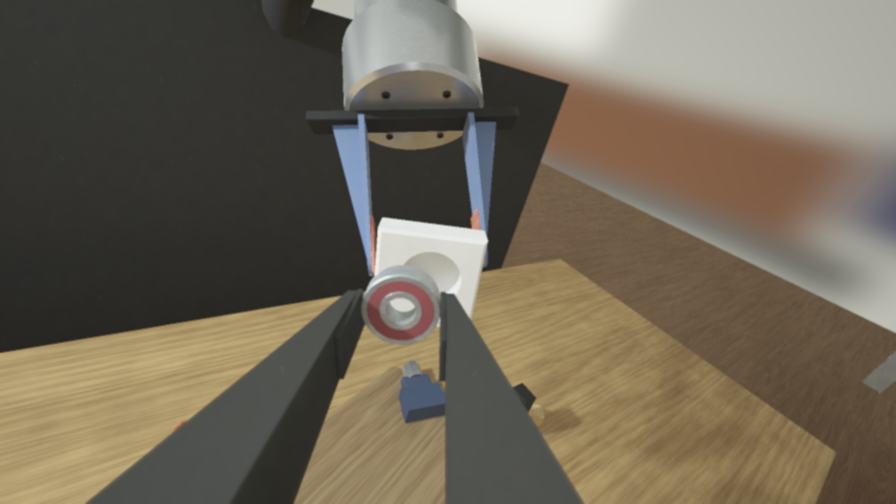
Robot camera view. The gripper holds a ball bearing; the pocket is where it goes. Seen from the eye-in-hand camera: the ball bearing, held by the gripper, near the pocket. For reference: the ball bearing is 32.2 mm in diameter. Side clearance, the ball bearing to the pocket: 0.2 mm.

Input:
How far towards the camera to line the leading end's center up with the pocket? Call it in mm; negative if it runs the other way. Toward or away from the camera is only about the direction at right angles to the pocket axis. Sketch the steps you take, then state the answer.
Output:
Leading end at (403, 299), pocket at (430, 280)
Gap along the axis ≈ 31.4 mm
Pushed straight in, it lands at (408, 266)
Its miss has a component of 11.2 px closer to the camera
Scale that way ≈ 1.7 px/mm
Offset = 11.2 / 1.7 = 6.6 mm
Answer: -6.6
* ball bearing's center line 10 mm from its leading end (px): (401, 310)
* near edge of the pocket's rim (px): (433, 251)
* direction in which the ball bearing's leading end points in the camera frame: [-0.01, -0.34, 0.94]
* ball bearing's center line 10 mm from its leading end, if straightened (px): (401, 312)
